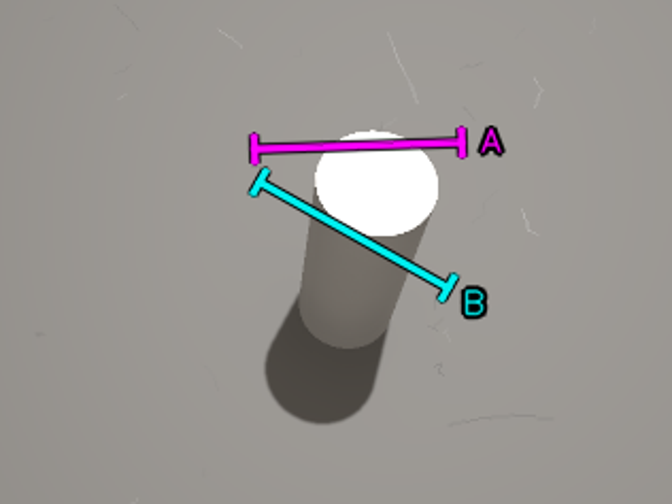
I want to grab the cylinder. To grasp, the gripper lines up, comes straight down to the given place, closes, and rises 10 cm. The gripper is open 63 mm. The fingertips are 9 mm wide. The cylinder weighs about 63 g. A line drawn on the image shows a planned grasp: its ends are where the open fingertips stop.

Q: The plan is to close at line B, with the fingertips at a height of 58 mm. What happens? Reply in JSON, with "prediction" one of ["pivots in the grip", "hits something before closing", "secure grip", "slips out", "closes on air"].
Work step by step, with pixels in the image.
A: Open fingertips: (259, 182) and (448, 287)
Way in: clear.
The fingers overlap it by 26 mm from their tips.
Width at the pads: 32 mm
Once gripped, the pads press on it head-on.
Weight: about 63 g
Center of mass: (358, 251), 4 mm horizontally from the middle of where it's gripped
The pads can hold that.
Answer: {"prediction": "secure grip"}
